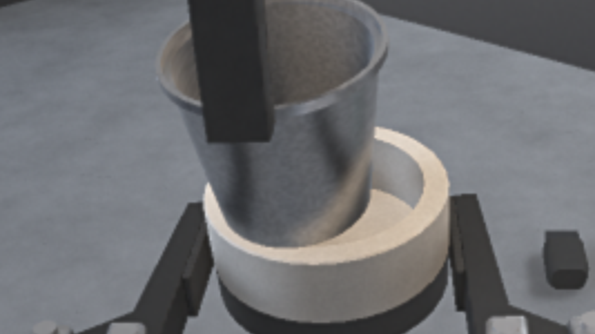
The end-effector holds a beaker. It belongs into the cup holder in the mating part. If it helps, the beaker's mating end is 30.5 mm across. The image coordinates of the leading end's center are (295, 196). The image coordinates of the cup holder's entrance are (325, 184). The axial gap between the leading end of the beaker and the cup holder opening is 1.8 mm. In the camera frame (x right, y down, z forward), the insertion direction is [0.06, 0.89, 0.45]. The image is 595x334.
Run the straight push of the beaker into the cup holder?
Not yet. Swing the beaker's tail end 2° right and 5° away from the camera, pivoting on its leading end. Shift the beaker 6.2 mm right and 5.8 mm away from the camera. Then guide it straight in.
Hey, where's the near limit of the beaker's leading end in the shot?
(300, 247)
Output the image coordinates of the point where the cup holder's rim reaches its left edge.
(227, 194)
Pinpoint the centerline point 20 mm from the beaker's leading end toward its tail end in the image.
(282, 115)
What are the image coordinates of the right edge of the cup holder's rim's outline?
(422, 173)
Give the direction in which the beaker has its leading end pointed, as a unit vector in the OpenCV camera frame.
[0.08, 0.84, 0.53]
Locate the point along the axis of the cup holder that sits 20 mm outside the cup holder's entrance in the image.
(317, 100)
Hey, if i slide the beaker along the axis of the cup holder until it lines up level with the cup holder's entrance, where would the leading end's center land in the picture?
(296, 203)
